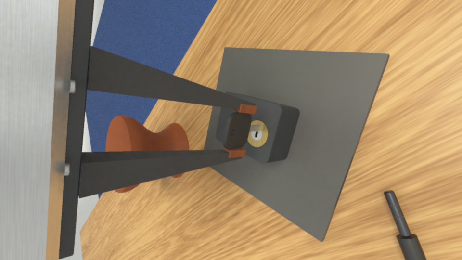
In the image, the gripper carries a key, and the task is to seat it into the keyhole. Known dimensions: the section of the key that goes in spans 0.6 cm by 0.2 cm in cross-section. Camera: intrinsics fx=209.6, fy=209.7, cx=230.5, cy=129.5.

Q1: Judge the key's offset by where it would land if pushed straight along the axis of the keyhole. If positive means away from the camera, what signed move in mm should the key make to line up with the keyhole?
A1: +6.2 mm
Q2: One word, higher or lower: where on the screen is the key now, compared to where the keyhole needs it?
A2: higher
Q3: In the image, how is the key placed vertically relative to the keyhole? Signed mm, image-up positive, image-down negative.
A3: +5.5 mm
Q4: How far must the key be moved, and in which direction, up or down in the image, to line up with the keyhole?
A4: 5.5 mm down
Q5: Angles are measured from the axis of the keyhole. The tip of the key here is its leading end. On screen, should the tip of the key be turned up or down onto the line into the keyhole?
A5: down
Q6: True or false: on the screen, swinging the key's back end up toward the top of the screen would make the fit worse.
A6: False
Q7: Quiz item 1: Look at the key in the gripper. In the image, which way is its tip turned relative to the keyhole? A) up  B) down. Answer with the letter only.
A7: A
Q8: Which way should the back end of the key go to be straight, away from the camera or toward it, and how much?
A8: Away from the camera, 7 degrees.
